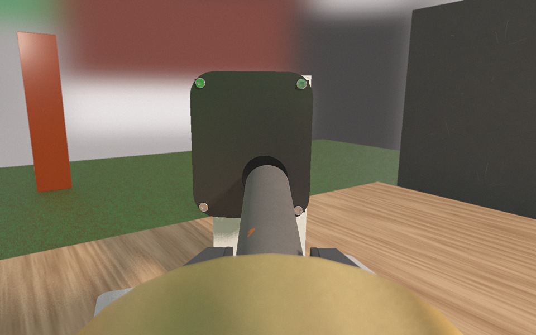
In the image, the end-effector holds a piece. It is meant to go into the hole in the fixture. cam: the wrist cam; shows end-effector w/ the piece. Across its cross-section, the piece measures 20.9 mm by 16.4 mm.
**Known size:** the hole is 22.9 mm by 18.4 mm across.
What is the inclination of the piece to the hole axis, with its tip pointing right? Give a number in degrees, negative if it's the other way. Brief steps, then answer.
Tip at (267, 185)
50 mm back along its center line: (268, 234)
If it were straight, that would be at (256, 220)
The difference has a component of 12.6 px right
At about 2.86 px/mm, that's 12.6 / 2.86 = 4.4 mm
Its tail end leans asin(4.4 / 50) = 5° that way, so its tip points left
Answer: -5
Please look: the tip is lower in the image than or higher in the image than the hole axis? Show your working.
Tip at (267, 185), hole at (264, 178)
Gap along the axis ≈ 4.0 mm
Pushed straight in, it lands at (267, 183)
Its miss has a component of 4.7 px toward the bottom of the picture
Scale that way ≈ 1.97 px/mm
Offset = 4.7 / 1.97 = 2.4 mm
Answer: lower
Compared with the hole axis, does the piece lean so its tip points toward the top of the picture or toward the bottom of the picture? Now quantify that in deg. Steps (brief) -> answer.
Tip at (267, 185)
50 mm back along its center line: (268, 234)
If it were straight, that would be at (256, 220)
The difference has a component of 13.9 px toward the bottom of the picture
At about 2.71 px/mm, that's 13.9 / 2.71 = 5.1 mm
Its tail end leans asin(5.1 / 50) = 6° that way, so its tip points toward the top of the picture
Answer: up, 6°
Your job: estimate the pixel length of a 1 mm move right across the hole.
2.0
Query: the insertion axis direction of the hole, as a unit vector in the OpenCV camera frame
[0.07, -0.21, 0.98]
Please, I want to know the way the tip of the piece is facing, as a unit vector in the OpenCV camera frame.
[-0.01, -0.31, 0.95]
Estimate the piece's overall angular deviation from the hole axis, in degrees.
8°
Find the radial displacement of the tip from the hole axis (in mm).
2.8 mm
